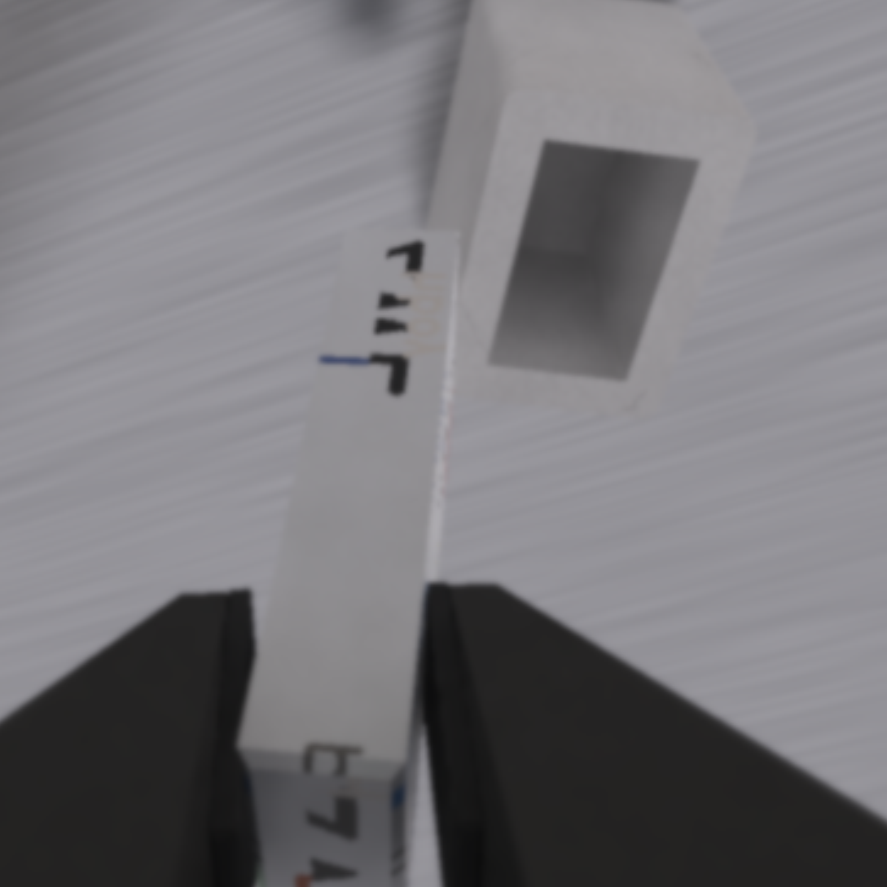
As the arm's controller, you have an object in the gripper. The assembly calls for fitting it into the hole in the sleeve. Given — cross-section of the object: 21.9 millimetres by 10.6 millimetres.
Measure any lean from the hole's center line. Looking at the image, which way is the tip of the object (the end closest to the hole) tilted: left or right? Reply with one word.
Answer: right
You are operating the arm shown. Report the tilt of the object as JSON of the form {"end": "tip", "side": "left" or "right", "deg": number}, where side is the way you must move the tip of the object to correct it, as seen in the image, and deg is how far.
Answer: {"end": "tip", "side": "left", "deg": 8}
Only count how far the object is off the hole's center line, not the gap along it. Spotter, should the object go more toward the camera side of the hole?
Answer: No
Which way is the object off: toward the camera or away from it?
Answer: Toward the camera, 9.7 mm.
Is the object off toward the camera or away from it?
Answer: toward
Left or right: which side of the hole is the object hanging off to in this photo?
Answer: left
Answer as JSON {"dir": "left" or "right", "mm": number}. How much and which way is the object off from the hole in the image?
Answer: {"dir": "left", "mm": 20.0}
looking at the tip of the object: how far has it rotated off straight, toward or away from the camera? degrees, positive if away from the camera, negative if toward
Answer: -4°
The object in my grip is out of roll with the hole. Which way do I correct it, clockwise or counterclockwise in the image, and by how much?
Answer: Clockwise, by 10°.
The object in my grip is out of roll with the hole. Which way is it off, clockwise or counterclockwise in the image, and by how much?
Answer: Counterclockwise, by 10°.
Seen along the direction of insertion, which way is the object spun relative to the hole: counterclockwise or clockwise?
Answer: It's spun counterclockwise.
